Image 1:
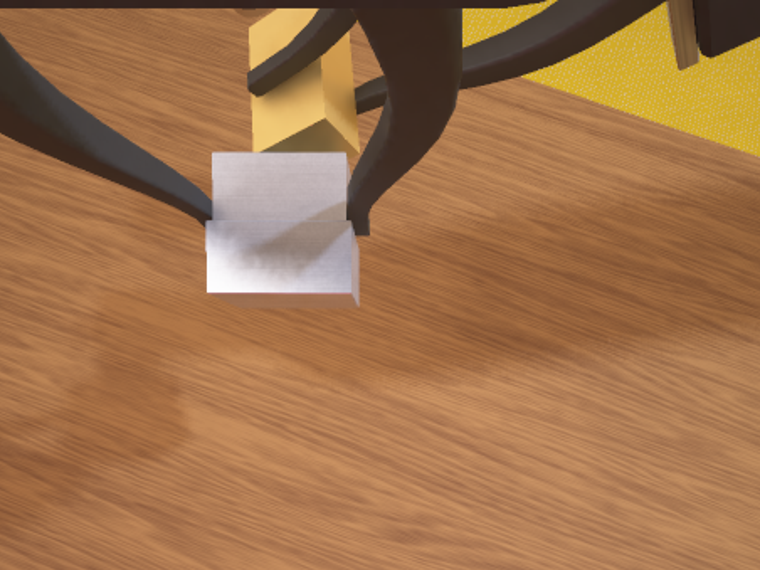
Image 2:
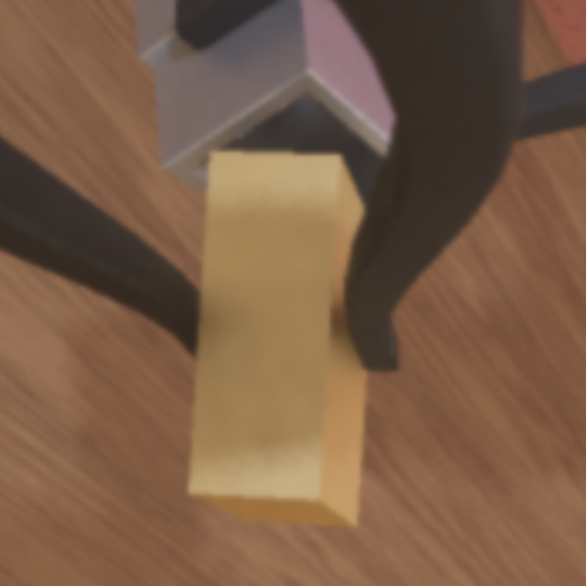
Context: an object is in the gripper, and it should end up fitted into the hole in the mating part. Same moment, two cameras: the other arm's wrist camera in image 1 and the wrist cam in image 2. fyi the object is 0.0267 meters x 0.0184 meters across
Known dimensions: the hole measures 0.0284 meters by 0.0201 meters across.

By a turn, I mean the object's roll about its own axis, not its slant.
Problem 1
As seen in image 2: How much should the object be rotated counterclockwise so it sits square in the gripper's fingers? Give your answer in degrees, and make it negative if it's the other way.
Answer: -4
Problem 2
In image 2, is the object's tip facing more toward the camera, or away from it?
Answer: Away
